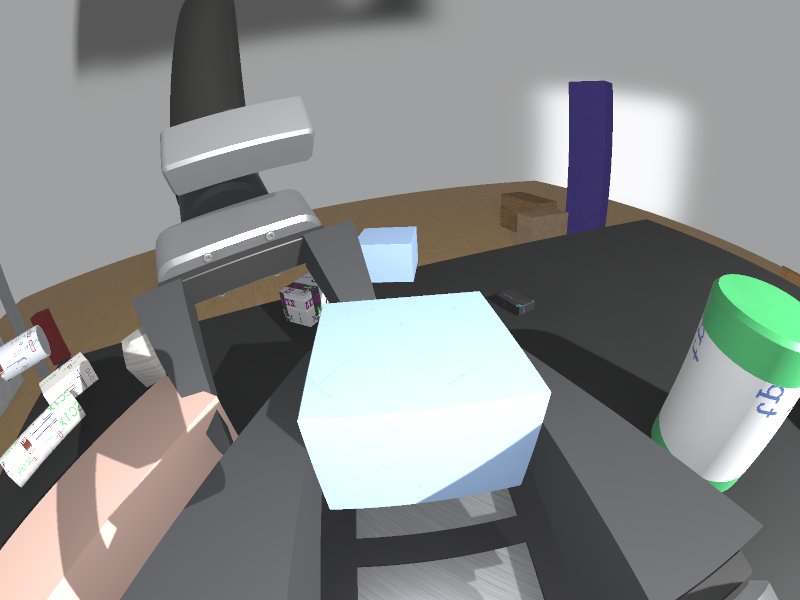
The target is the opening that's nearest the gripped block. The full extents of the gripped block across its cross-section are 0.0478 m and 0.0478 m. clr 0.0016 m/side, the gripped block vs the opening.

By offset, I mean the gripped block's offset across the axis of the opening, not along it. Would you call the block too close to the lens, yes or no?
Yes
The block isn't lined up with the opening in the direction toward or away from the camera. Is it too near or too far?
Too near
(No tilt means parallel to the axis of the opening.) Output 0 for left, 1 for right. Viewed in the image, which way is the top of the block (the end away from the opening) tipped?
1
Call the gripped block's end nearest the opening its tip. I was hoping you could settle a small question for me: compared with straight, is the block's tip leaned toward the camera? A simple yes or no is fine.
Yes
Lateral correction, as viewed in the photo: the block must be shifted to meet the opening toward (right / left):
Right
